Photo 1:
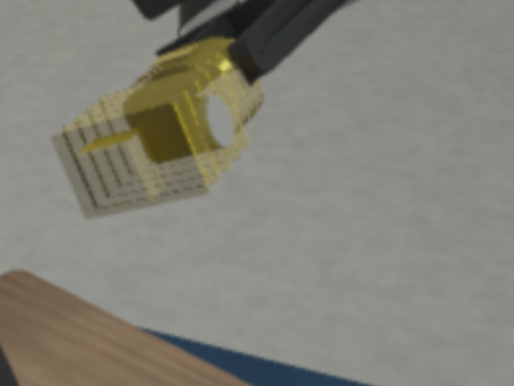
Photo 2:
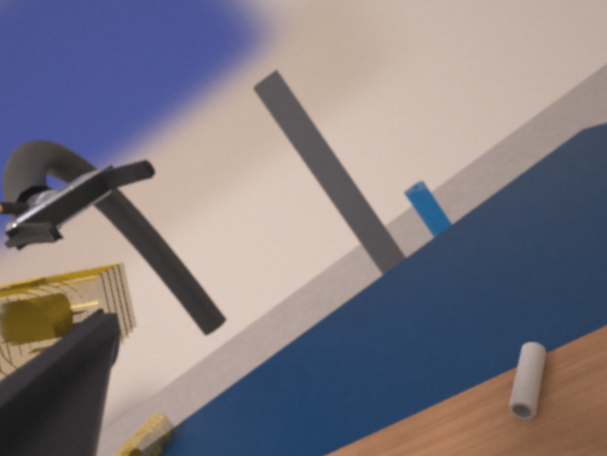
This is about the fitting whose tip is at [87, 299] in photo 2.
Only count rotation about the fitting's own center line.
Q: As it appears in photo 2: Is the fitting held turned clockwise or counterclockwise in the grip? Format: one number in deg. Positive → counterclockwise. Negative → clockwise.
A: 11
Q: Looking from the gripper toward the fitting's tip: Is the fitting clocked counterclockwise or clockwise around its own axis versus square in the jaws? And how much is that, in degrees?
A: Counterclockwise, 11 deg
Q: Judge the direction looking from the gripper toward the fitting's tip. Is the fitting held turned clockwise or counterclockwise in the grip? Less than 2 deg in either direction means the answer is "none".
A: Counterclockwise
